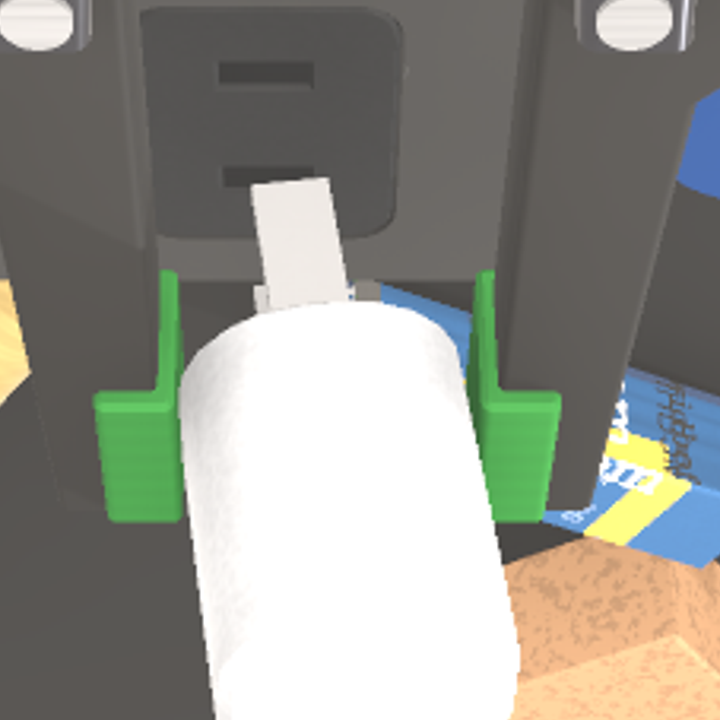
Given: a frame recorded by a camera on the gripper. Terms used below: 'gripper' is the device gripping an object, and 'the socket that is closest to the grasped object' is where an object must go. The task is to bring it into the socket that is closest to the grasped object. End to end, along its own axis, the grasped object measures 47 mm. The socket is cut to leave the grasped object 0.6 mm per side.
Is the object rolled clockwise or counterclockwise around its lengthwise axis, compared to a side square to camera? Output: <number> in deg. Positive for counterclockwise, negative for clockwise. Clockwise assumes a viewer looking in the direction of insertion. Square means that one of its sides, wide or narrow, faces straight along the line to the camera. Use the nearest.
-6.1
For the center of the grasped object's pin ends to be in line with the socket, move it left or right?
Left
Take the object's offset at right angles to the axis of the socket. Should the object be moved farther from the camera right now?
No
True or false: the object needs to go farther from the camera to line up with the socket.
False
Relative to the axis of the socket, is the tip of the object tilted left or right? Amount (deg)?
Left, 7.4°
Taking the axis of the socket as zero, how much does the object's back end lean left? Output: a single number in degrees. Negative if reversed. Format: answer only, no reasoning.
-7.4
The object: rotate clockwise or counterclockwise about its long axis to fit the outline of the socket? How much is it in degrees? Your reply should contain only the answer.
0.0°
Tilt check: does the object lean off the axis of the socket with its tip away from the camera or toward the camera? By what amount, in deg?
Away, 1.3°
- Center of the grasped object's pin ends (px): (289, 235)
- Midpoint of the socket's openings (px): (264, 129)
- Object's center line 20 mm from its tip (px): (321, 425)
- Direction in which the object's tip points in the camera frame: [-0.13, -0.84, 0.53]
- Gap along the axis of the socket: 9 mm
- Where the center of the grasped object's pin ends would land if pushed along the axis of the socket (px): (289, 155)
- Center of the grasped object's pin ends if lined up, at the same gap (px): (263, 210)
